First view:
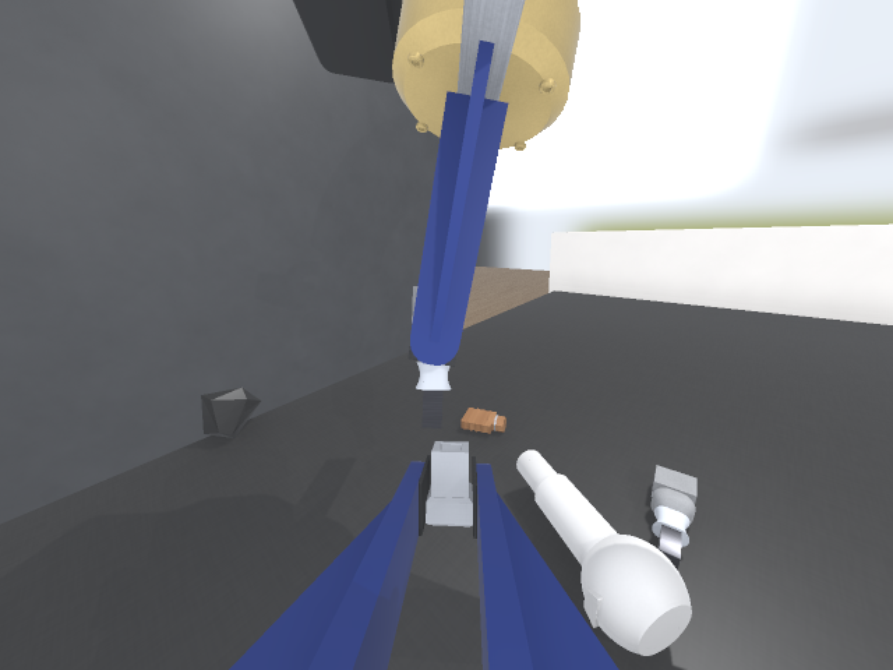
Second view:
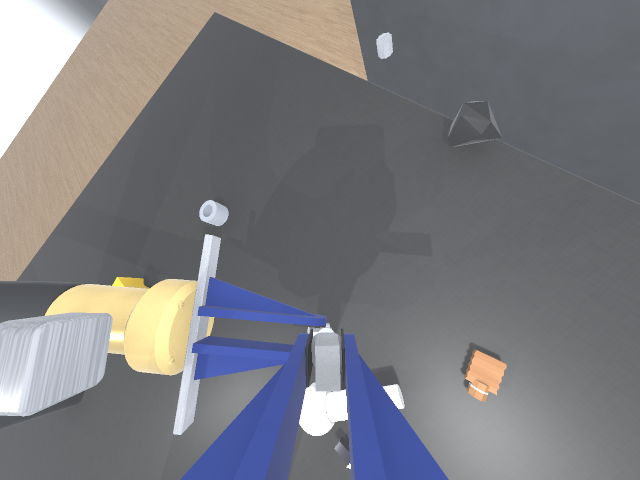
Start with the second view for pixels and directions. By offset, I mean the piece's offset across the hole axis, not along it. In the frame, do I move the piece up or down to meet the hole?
down
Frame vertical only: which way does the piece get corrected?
Toward the bottom
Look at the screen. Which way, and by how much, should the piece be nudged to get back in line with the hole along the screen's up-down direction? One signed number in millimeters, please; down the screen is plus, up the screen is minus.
+7.0 mm
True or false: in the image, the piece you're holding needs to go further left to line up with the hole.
True
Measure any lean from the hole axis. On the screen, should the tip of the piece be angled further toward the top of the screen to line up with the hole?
No
